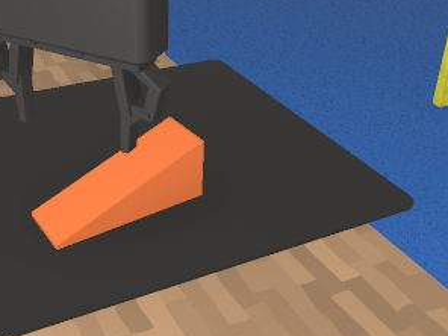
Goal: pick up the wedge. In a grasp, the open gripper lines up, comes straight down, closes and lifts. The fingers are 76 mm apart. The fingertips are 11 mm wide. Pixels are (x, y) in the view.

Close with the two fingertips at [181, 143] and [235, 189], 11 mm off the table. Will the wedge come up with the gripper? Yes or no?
No
